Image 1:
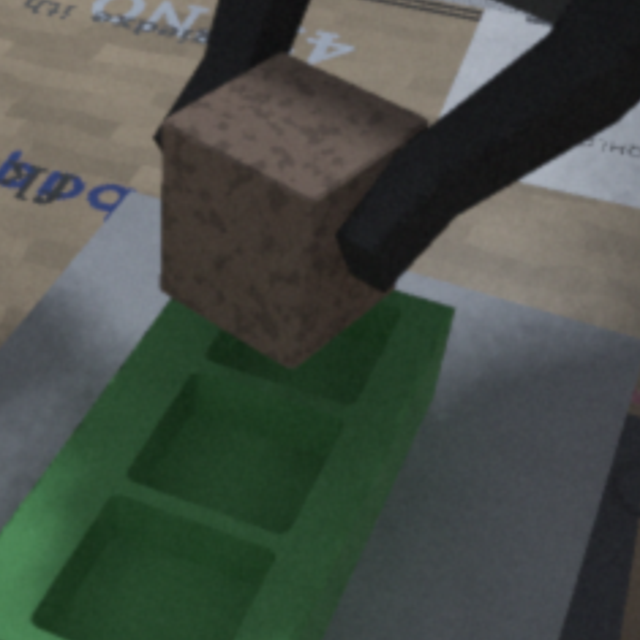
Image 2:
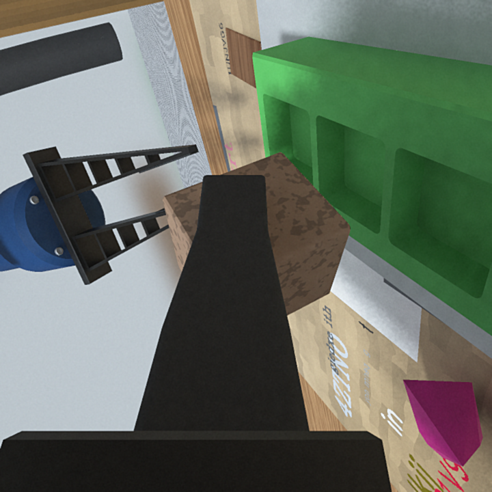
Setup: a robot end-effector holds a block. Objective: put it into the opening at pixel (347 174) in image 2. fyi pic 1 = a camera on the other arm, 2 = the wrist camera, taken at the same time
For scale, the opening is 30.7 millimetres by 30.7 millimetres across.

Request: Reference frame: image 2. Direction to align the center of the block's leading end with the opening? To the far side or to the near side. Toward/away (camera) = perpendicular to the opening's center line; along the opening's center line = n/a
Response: far side
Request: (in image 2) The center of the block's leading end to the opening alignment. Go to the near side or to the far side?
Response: far side
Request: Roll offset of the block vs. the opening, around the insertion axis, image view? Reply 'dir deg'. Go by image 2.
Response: cw 17.7
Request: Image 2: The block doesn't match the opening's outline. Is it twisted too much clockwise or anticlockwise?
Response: clockwise
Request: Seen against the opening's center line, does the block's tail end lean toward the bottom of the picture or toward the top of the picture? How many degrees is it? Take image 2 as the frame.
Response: 0.0°
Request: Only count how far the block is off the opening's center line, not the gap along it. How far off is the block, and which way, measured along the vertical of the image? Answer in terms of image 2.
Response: 8.7 mm toward the bottom
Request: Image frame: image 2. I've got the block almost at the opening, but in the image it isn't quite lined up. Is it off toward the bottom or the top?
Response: bottom
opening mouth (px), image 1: x=237, y=448
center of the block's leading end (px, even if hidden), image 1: x=278, y=289
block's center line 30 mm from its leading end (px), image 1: x=294, y=135
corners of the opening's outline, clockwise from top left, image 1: x=194, y=369, x=347, y=419, x=286, y=537, x=122, y=478
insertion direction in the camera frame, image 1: [-0.02, 0.66, 0.75]
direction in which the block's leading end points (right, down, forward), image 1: [-0.02, 0.66, 0.75]
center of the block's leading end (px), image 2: x=306, y=224
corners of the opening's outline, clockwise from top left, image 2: x=315, y=113, x=386, y=141, x=379, y=236, x=319, y=197
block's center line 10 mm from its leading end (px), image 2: x=274, y=239
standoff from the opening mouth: 25.5 mm
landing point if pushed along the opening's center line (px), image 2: x=380, y=191
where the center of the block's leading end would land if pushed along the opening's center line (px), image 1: x=266, y=396
